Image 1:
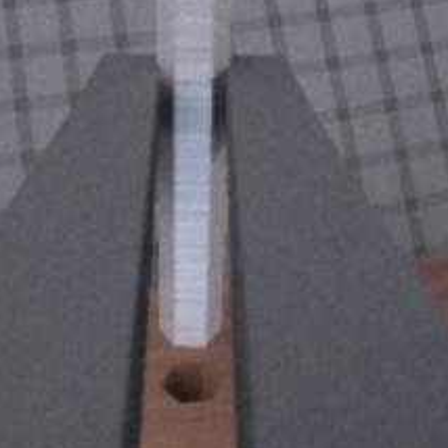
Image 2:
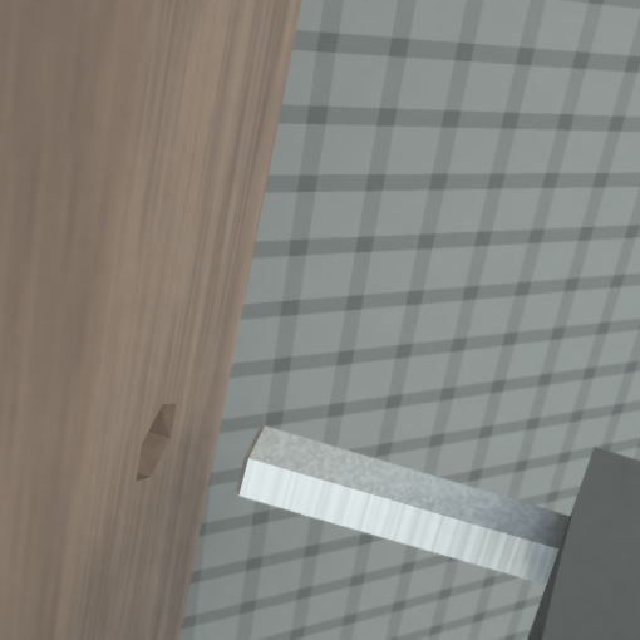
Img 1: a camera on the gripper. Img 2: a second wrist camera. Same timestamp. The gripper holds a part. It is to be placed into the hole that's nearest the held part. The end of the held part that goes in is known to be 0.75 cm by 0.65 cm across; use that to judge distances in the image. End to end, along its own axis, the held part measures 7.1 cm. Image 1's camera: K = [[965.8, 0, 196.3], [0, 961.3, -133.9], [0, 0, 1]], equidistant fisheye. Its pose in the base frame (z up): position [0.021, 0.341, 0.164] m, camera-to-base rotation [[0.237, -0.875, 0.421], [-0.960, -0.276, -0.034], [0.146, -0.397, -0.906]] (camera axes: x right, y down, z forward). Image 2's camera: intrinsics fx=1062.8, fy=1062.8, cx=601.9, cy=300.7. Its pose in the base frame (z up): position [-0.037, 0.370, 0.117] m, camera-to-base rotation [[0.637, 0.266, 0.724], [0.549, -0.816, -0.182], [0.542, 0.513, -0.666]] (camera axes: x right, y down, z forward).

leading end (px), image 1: (190, 331)
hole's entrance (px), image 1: (191, 382)
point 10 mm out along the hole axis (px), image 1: (192, 327)
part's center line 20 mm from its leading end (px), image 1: (191, 203)
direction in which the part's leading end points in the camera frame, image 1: [-0.01, 0.97, 0.25]
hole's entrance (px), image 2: (156, 441)
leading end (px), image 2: (250, 460)
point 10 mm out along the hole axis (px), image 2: (263, 473)
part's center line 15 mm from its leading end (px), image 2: (407, 506)
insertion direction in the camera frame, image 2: [-0.95, -0.30, -0.08]
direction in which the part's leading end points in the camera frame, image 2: [-0.95, -0.30, -0.08]
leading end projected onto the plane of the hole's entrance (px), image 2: (161, 434)
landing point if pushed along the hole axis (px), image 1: (189, 377)
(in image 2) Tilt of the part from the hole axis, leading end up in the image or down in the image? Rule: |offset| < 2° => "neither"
neither
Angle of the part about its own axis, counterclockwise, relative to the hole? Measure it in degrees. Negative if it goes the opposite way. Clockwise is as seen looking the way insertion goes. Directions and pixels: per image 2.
-10
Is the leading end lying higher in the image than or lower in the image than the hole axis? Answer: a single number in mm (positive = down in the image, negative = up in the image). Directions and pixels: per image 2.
-0.7
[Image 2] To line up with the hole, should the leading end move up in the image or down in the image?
down
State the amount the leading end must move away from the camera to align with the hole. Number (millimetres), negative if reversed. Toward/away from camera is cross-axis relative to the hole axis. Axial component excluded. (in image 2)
-0.8
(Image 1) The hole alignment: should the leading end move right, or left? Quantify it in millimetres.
0.3 mm right
